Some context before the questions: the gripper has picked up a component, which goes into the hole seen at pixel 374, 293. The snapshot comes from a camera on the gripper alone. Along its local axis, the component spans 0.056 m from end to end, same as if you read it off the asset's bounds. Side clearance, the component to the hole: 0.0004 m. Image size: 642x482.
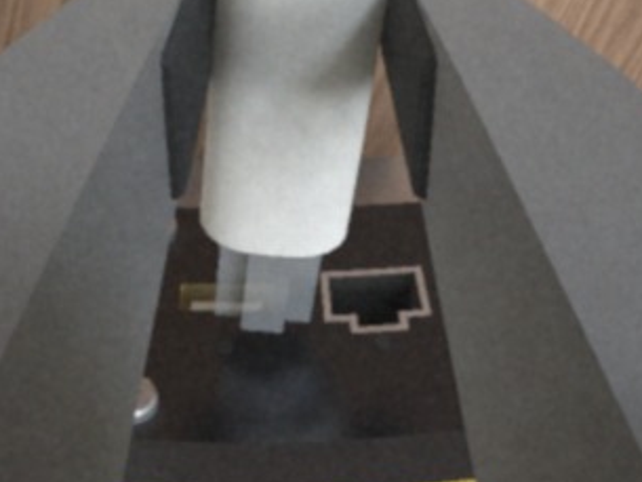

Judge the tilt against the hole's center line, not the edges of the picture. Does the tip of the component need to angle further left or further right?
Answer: Further right
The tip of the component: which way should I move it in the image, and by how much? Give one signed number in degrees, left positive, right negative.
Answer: -6°
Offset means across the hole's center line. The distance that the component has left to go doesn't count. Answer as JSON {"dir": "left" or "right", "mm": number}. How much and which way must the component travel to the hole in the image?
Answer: {"dir": "right", "mm": 14.6}
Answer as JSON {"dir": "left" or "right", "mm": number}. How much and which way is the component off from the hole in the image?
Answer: {"dir": "left", "mm": 14.6}
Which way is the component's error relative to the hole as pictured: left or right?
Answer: Left
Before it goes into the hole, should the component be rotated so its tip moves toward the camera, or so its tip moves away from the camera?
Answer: It should be rotated so its tip moves away from the camera.
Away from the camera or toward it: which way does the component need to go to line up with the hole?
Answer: away
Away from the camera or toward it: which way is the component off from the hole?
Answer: toward
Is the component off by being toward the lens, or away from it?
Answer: Toward the lens, 6.5 mm.
